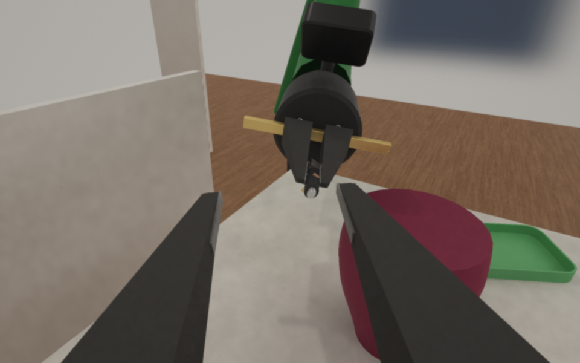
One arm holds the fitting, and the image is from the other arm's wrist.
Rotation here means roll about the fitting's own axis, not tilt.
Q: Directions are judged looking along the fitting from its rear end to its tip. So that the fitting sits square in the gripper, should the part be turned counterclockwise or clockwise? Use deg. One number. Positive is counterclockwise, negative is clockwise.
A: -25
